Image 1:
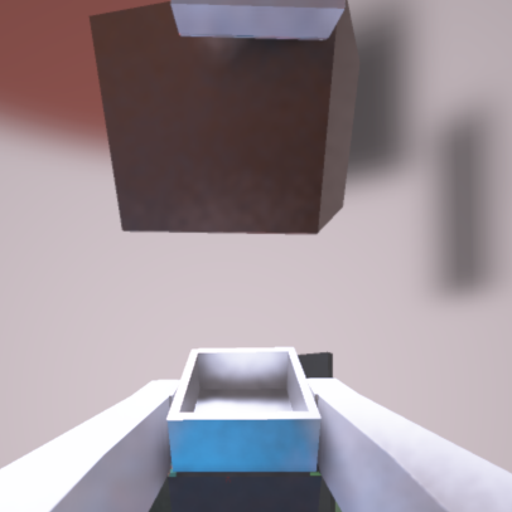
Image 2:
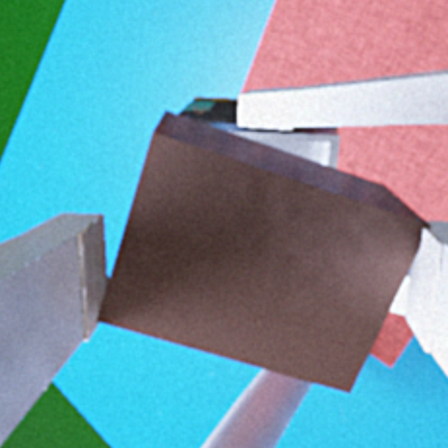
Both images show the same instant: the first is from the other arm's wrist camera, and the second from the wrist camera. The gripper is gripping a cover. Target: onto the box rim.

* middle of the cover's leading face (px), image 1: (251, 217)
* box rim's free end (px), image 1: (242, 376)
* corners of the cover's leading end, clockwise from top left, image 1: (122, 231), (215, 208), (343, 208), (317, 235)
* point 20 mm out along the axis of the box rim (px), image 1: (242, 308)
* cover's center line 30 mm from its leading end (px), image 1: (252, 56)
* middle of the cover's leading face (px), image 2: (249, 224)
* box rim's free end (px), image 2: (252, 190)
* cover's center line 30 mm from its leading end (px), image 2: (259, 271)
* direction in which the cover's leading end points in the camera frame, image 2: [-0.03, -0.35, 0.94]
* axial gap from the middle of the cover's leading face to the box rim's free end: 42.1 mm
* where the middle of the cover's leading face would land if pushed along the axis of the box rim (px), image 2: (252, 182)
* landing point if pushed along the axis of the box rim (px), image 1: (251, 376)
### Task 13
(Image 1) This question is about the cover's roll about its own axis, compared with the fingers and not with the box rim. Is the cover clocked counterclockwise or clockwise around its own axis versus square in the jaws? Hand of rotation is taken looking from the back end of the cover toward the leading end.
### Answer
clockwise
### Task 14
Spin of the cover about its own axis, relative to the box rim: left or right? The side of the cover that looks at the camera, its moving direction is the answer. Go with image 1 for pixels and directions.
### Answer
left
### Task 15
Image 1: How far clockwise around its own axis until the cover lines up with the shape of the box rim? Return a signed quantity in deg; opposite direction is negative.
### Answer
-17
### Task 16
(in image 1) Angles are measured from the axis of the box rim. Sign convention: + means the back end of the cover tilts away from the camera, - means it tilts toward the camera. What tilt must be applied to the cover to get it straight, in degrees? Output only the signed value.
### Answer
+5
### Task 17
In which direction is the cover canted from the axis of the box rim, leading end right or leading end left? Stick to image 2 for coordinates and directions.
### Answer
left
